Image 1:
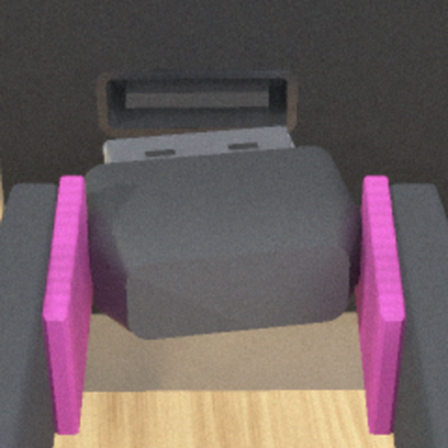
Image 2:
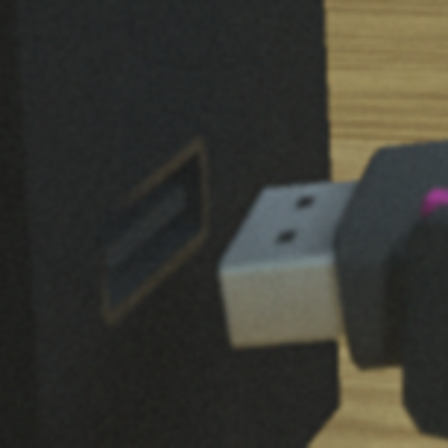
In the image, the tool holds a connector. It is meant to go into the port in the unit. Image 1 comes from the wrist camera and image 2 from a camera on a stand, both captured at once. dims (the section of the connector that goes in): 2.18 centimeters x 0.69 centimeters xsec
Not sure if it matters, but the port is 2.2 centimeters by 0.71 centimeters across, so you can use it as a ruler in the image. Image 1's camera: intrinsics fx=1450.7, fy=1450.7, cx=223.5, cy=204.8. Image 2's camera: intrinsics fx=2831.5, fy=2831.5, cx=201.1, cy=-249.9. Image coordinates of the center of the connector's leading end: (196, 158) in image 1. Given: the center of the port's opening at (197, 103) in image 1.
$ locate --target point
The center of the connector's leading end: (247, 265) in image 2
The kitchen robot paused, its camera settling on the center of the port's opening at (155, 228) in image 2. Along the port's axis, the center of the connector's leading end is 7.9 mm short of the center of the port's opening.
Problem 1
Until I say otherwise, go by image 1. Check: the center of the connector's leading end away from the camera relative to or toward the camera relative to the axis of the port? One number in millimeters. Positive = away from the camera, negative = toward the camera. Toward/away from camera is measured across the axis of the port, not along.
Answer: 2.6
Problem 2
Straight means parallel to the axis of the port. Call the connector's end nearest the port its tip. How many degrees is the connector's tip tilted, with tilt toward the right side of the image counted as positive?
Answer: -9°
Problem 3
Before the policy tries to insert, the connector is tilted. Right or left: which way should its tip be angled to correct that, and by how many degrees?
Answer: Right, 9 degrees
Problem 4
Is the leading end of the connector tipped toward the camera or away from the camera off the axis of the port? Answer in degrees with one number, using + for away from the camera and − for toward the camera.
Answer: 7
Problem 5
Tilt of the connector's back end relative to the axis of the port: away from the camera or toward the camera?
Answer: Toward
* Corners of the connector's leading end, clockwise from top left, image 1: (103, 139), (287, 124), (286, 176), (106, 191)
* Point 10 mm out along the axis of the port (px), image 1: (195, 149)
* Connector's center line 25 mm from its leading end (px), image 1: (231, 268)
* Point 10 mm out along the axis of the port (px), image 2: (269, 236)
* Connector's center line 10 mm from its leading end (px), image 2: (367, 253)
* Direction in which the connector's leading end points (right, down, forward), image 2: [-0.97, 0.13, 0.21]
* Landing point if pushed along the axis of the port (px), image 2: (157, 258)
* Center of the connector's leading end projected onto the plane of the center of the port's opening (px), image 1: (197, 121)
